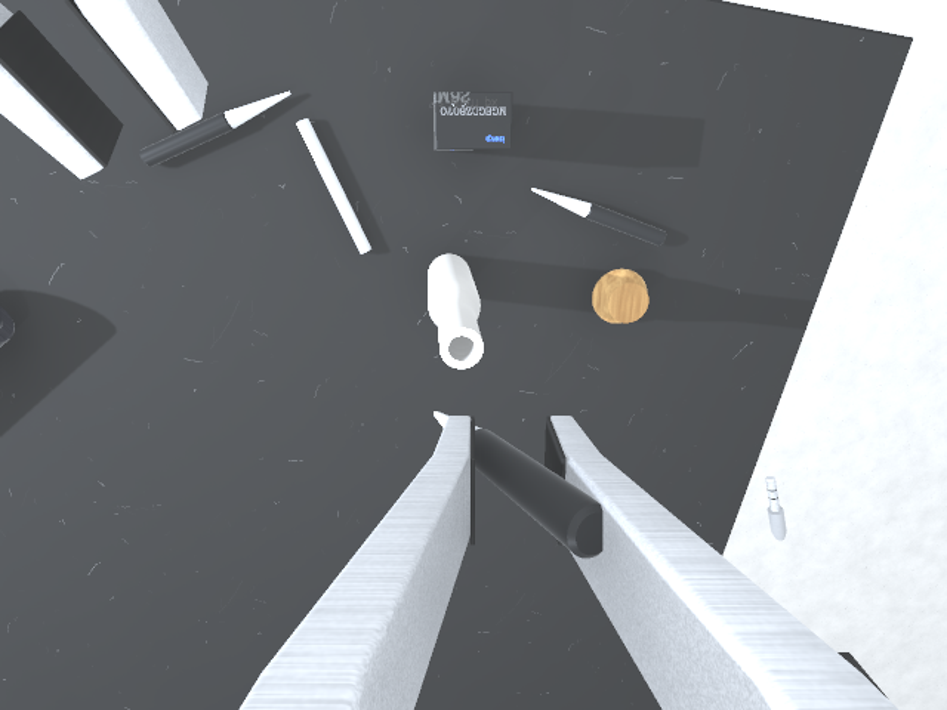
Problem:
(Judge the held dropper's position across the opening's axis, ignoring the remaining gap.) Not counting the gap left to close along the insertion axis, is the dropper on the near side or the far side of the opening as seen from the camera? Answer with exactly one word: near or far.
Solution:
far
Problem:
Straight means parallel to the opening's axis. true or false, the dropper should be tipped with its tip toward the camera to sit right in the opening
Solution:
true
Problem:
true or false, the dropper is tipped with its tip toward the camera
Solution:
false
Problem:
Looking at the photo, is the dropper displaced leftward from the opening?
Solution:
Yes
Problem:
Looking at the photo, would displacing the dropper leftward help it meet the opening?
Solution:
No
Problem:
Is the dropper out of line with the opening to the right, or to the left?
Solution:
left
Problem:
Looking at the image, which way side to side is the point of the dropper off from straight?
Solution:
Left
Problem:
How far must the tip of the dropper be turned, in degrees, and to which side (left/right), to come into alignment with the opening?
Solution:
18 degrees, right
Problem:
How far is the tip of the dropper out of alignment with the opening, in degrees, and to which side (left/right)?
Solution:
18 degrees, left
